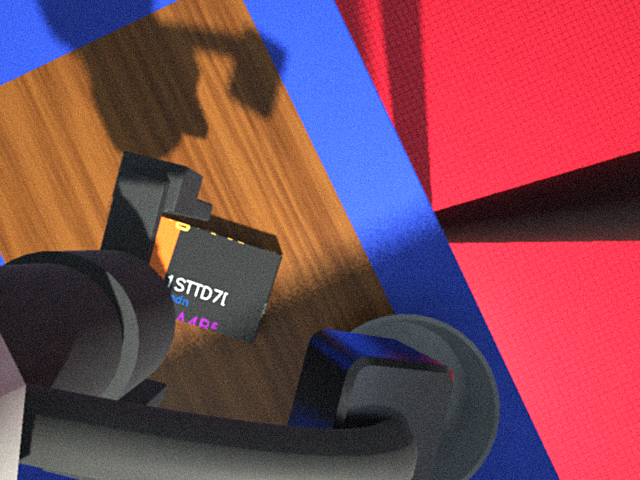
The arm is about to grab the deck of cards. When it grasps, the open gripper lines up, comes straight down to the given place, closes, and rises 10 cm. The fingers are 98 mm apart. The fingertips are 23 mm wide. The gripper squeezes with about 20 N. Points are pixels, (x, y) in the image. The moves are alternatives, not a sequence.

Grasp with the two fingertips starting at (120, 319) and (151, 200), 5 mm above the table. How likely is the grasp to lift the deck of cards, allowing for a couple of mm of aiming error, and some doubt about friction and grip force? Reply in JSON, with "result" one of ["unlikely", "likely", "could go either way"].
{"result": "unlikely"}

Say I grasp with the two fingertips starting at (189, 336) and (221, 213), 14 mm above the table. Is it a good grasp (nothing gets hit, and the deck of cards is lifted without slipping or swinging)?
Yes

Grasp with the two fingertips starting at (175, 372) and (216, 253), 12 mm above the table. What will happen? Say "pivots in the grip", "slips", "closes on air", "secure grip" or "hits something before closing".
hits something before closing
